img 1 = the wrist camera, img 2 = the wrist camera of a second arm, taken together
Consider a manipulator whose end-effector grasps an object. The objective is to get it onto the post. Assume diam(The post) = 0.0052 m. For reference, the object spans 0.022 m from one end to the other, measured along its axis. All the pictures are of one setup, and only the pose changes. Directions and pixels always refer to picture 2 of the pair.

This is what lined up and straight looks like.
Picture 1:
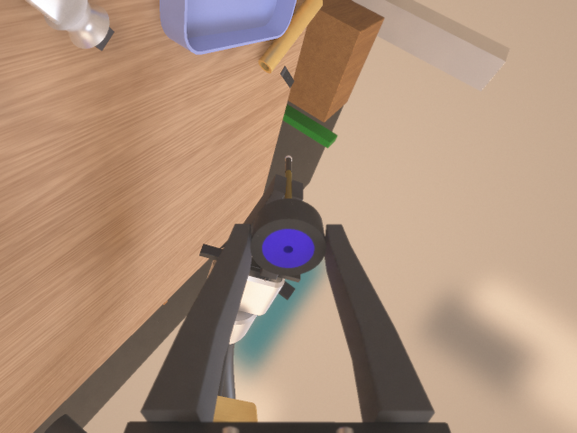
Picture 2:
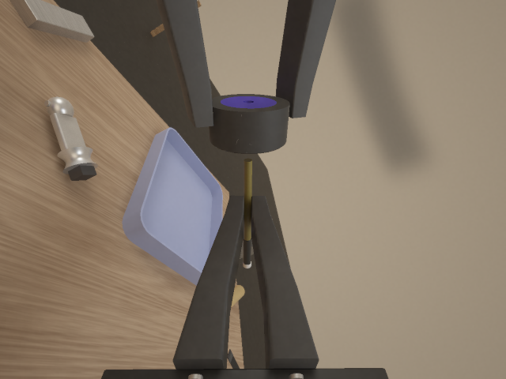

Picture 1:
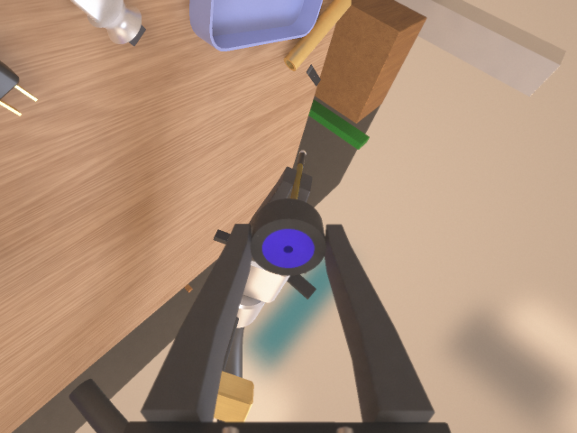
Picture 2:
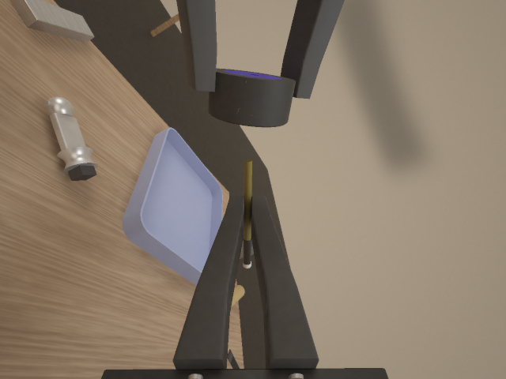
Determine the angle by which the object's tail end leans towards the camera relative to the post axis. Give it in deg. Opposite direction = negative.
-3
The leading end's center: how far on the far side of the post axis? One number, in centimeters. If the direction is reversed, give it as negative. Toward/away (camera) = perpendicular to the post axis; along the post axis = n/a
0.02
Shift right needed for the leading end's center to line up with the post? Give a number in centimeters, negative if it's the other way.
0.01
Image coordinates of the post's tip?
(248, 160)
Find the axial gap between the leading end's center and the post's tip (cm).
2.68 cm

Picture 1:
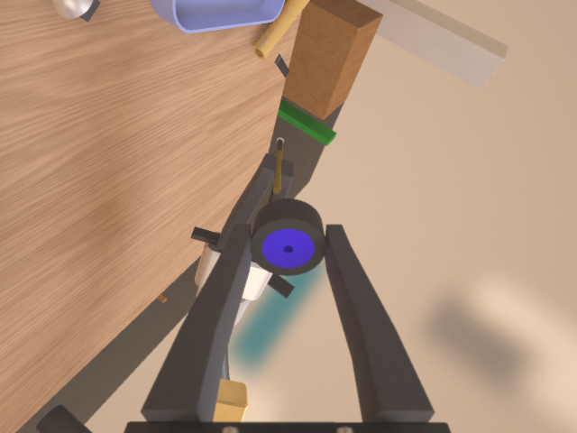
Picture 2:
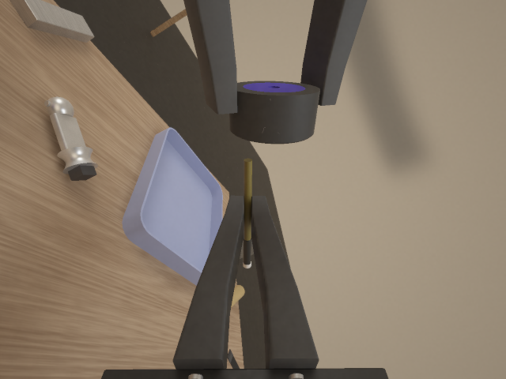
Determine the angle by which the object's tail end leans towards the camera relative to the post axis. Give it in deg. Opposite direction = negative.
-1
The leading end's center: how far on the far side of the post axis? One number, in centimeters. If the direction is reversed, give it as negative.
-0.97
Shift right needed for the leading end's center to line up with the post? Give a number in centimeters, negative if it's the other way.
-1.29
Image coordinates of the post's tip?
(248, 160)
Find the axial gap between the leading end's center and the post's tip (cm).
2.25 cm

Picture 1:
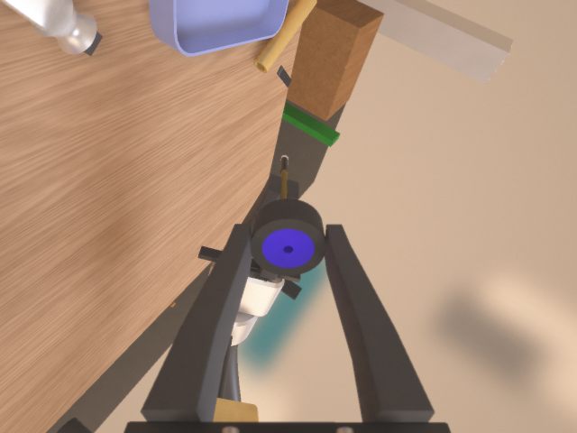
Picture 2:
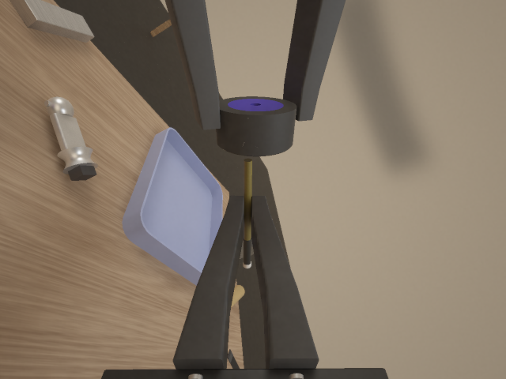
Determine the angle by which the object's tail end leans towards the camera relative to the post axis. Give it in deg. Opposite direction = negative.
0
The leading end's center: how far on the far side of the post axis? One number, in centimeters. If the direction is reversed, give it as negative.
0.03
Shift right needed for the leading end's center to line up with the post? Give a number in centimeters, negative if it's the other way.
-0.39
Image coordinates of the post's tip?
(248, 160)
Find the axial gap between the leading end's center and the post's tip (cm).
1.17 cm

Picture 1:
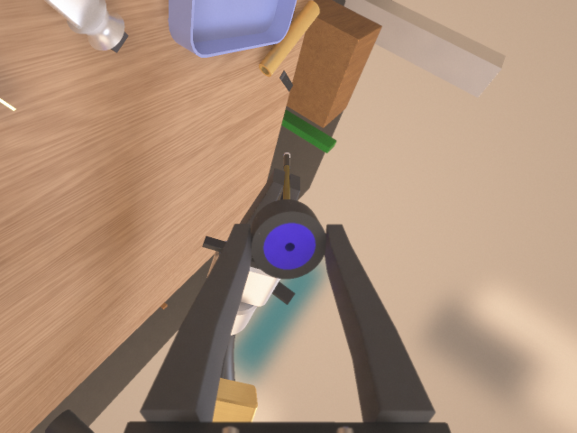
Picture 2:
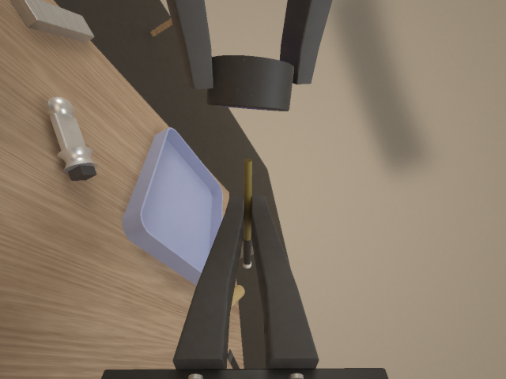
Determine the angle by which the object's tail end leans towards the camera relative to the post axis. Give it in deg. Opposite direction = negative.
-14
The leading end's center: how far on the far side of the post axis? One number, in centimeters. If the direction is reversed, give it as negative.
-0.13
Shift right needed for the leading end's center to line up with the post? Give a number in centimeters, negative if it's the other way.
0.02
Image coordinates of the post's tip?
(248, 160)
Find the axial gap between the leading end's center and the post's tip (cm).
3.16 cm

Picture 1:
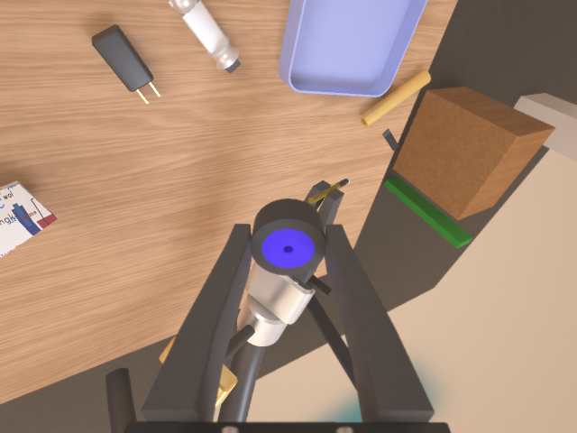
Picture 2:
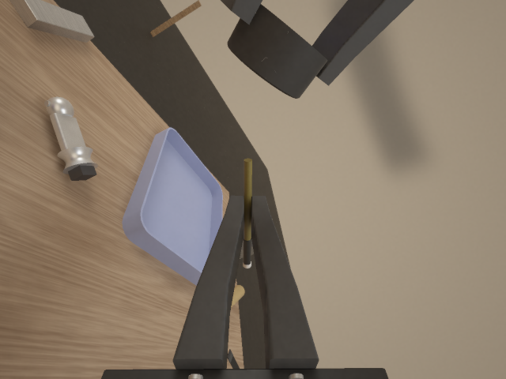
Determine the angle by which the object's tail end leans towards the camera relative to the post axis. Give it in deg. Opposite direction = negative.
4
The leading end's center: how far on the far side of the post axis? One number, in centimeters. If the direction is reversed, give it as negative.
-0.12
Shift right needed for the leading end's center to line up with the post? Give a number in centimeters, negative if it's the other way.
-0.79
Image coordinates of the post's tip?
(248, 160)
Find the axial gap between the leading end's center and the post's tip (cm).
5.01 cm
